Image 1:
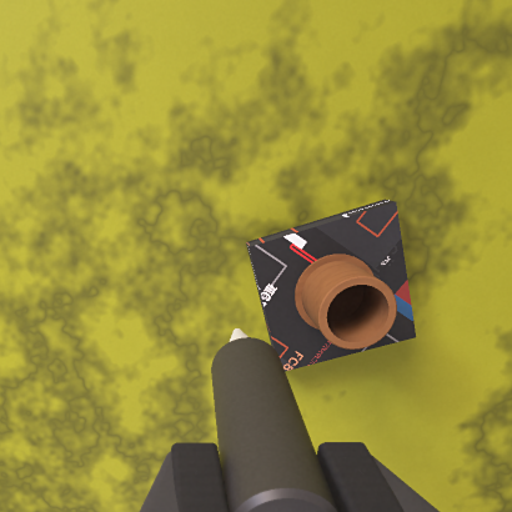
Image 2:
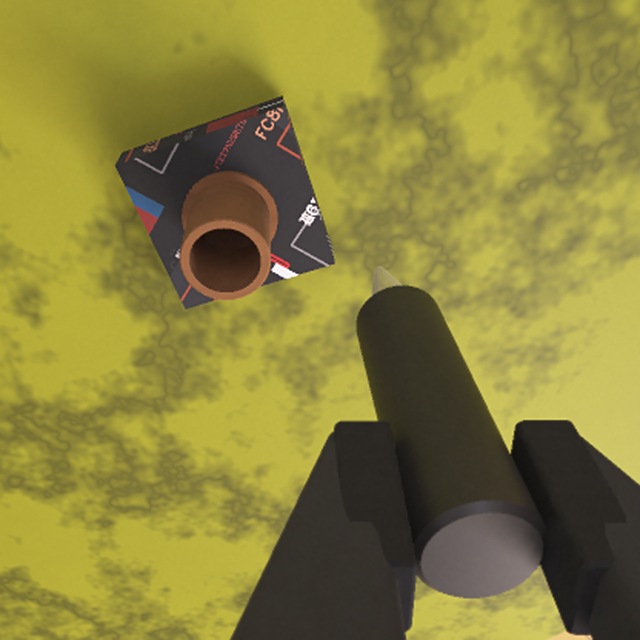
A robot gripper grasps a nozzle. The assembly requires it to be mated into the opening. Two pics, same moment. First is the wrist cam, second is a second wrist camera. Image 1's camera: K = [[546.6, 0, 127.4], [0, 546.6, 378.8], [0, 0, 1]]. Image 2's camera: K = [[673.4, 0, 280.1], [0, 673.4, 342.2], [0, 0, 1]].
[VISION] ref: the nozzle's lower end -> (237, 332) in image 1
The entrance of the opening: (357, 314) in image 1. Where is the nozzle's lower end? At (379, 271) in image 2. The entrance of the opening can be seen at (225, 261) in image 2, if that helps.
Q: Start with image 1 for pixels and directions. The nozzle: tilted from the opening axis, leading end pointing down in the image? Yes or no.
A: No

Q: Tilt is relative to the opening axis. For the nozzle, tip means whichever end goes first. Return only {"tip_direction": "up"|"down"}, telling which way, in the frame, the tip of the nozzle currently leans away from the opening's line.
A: {"tip_direction": "up"}

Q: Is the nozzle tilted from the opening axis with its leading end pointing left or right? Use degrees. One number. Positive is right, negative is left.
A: 0

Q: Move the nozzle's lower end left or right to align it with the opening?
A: Right

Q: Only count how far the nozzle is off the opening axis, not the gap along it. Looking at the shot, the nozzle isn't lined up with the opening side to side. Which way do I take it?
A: Right

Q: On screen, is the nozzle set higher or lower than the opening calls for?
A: lower

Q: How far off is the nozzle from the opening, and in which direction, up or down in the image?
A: 3.0 mm down
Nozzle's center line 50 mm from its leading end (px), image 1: (257, 420)
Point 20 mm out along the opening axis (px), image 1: (380, 334)
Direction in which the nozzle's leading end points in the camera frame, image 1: [0.10, -0.44, 0.89]
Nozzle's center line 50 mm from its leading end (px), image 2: (424, 395)
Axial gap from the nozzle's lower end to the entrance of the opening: 11.8 mm
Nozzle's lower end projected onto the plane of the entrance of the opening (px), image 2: (372, 248)
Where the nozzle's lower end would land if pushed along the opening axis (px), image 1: (233, 320)
